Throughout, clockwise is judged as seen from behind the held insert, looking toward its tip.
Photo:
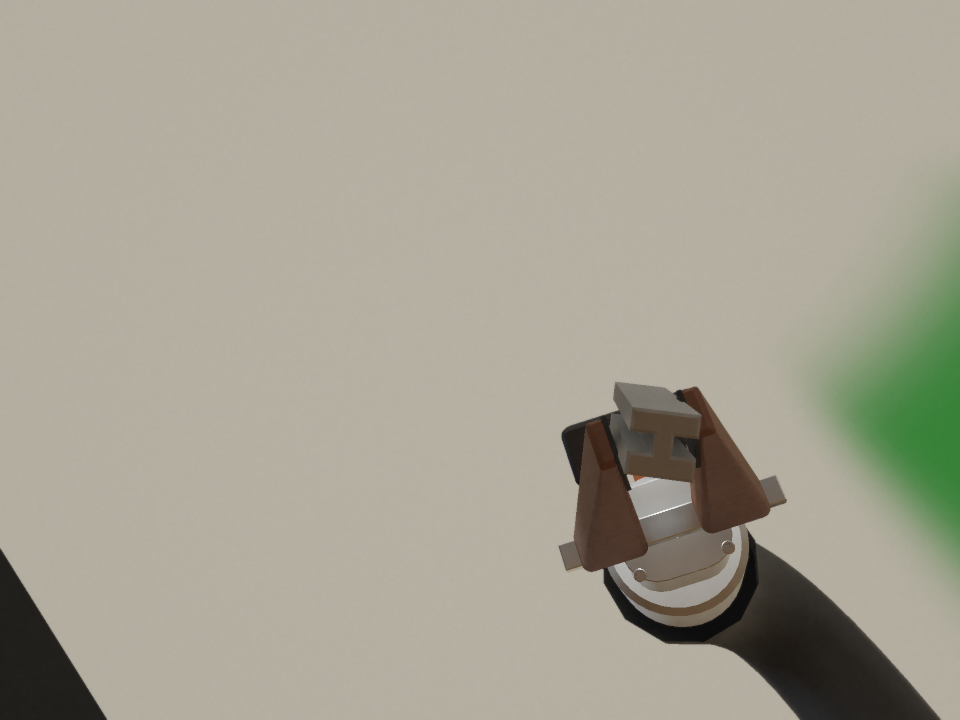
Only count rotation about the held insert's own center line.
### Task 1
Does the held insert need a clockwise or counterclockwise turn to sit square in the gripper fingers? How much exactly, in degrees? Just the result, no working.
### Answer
clockwise, 26°
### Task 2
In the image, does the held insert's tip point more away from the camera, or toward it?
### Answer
toward
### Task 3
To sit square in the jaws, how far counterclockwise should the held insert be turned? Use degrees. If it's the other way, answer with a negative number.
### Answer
-26
